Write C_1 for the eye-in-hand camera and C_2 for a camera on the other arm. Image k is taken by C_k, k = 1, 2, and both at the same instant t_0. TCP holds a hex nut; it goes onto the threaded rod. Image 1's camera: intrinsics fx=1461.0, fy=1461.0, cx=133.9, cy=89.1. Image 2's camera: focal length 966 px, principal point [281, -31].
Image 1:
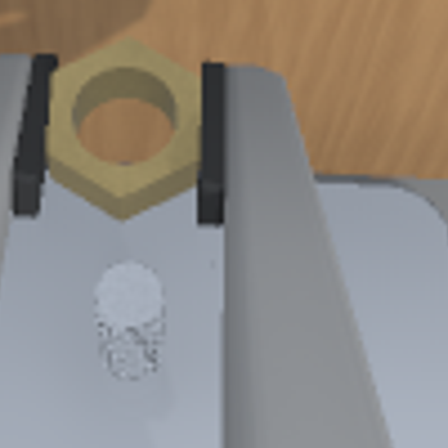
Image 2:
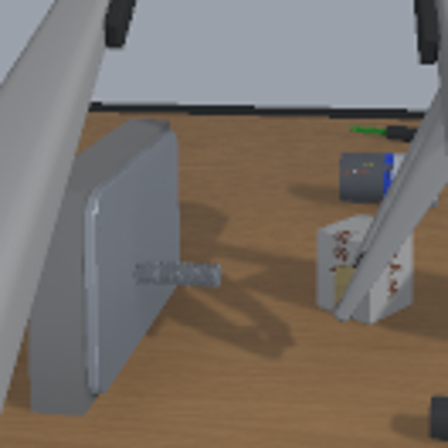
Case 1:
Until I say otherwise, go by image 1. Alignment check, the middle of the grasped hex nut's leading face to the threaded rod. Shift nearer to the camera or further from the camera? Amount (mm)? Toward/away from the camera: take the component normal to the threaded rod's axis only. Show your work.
Image 1: leading end at [126, 144], threaded rod at [128, 293]
Image 2: leading end at [335, 288], threaded rod at [219, 275]
Let g be the gap along the axis, d the offset away from image 1's camera, and s the offset to the right in image 1
s ≈ 0.5 mm
In image 1 it looks 13.1 mm out along the axis: 0.27 g + 0.96 d - 0.01 s = 13.1
In image 2 it looks 38.9 mm out along the axis: 0.98 g + 0.09 d - 0.18 s = 38.9
Solving: g = 39.6 mm, d = 2.5 mm
Answer: 2.5 mm nearer
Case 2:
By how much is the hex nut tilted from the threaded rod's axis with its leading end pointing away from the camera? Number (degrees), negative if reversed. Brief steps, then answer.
If it were straight, the hex nut would be seen about 21° from end-on
It's seen about 21° from end-on
Its tail end leans 21 - 21 = 0°
Answer: 0
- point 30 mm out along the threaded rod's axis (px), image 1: [124, 207]
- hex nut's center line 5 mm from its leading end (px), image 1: [125, 123]
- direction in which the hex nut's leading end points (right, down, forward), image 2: [-0.99, 0.00, 0.14]
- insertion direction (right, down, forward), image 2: [-0.99, 0.00, 0.14]
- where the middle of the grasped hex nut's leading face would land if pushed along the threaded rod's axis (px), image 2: [219, 283]
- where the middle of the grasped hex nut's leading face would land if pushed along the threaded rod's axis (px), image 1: [131, 270]
